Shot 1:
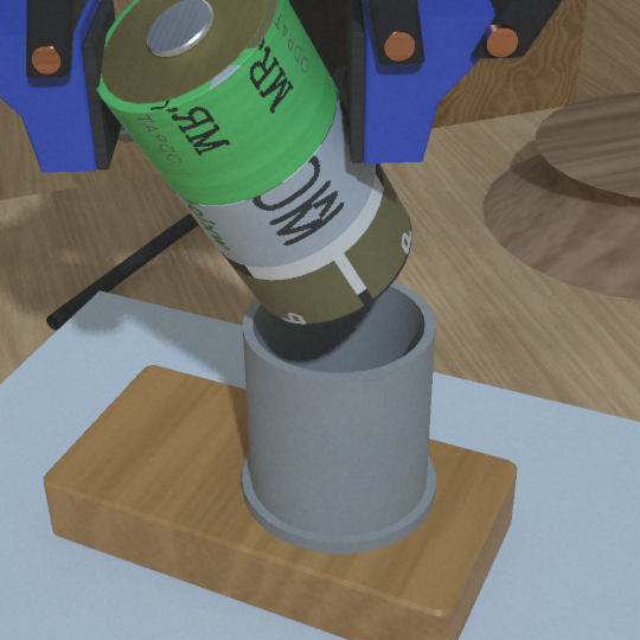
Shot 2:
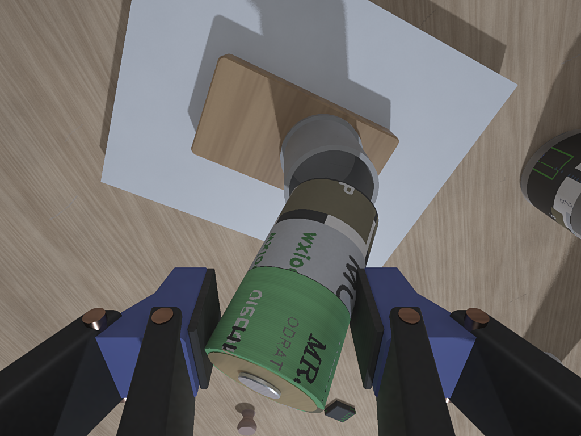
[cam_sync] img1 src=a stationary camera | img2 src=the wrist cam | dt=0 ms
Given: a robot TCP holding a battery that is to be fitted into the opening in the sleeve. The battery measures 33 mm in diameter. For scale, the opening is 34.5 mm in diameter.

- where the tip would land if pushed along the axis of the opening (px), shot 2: [327, 193]
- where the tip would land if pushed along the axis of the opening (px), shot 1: [331, 324]
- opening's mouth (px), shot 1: [338, 322]
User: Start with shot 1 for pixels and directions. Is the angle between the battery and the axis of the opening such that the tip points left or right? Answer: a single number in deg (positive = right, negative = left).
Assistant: +22
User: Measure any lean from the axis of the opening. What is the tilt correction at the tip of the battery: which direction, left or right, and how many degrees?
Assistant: Left, 22°
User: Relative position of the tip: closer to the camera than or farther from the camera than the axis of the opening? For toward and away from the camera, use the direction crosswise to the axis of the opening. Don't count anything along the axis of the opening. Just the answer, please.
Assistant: closer
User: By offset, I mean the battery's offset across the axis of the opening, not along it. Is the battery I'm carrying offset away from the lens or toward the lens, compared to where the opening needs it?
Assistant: It's offset toward the lens.
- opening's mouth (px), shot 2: [331, 191]
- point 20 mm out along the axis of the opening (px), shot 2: [338, 215]
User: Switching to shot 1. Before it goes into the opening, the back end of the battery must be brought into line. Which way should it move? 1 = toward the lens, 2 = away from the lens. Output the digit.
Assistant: 2
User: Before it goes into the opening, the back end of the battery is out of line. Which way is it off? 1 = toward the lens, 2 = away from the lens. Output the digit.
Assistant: 1
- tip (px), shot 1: [330, 254]
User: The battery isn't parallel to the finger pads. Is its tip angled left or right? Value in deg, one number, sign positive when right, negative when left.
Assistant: +23
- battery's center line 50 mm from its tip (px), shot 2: [277, 341]
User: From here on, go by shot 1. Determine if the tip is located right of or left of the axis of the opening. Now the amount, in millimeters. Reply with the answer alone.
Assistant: left, 1.4 mm
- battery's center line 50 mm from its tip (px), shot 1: [213, 78]
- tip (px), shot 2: [332, 212]
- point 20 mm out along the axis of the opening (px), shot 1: [338, 235]
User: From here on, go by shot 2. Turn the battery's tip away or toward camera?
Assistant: away
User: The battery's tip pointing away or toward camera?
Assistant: toward
